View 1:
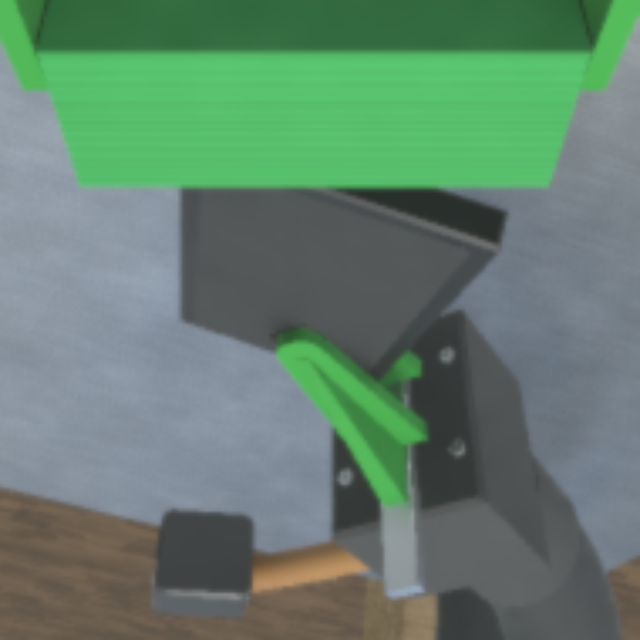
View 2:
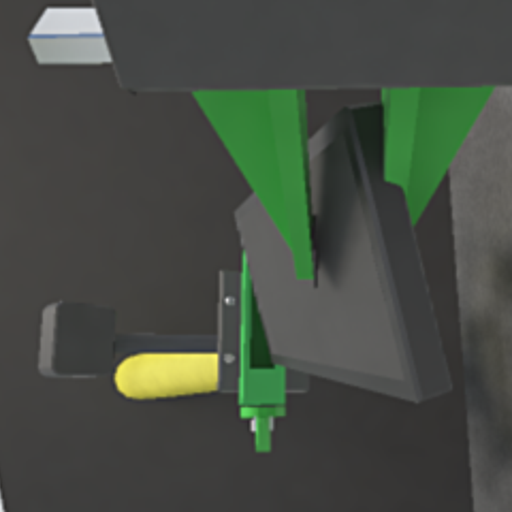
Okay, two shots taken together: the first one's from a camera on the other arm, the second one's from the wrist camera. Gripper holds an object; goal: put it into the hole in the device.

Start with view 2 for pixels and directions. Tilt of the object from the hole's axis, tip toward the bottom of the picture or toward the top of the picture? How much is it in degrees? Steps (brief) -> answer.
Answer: Tip at (263, 285)
50 mm back along its center line: (294, 278)
If it were straight, that would be at (262, 259)
The difference has a component of 17.0 px toward the bottom of the picture
At about 2.75 px/mm, that's 17.0 / 2.75 = 6.2 mm
Its back end leans asin(6.2 / 50) = 7° that way, so its tip points toward the top of the picture
Final answer: Up, 7°
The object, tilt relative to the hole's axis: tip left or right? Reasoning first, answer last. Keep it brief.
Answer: Tip at (263, 285)
50 mm back along its center line: (294, 278)
If it were straight, that would be at (262, 259)
The difference has a component of 32.4 px right
At about 2.83 px/mm, that's 32.4 / 2.83 = 11.4 mm
Its back end leans asin(11.4 / 50) = 13° that way, so its tip points left
Final answer: Left
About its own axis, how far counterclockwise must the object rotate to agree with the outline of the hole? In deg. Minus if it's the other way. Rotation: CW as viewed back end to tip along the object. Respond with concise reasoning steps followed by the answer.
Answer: Across its tip, its midline runs from (244, 212) to (281, 358)
Matched to the hole, that would run from (265, 211) to (261, 361)
So it's rolled about 16° counterclockwise
Final answer: -16
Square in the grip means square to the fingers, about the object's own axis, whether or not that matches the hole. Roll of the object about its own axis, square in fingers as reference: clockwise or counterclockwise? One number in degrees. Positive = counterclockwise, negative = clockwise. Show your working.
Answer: Across its tip, its midline runs from (244, 212) to (281, 358)
Square in the fingers, that would run from (262, 211) to (264, 361)
So it's rolled about 14° counterclockwise
Final answer: 14
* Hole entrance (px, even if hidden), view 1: (344, 151)
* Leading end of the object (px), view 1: (346, 176)
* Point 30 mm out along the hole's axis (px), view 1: (340, 235)
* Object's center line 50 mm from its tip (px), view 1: (315, 255)
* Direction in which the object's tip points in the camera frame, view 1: [0.13, -0.44, -0.89]
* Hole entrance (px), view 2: (263, 291)
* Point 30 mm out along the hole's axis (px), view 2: (262, 277)
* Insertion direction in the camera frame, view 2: [-0.13, 0.18, 0.98]
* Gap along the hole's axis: 8.5 mm
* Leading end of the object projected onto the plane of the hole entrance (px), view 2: (263, 289)
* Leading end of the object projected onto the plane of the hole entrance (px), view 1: (348, 151)
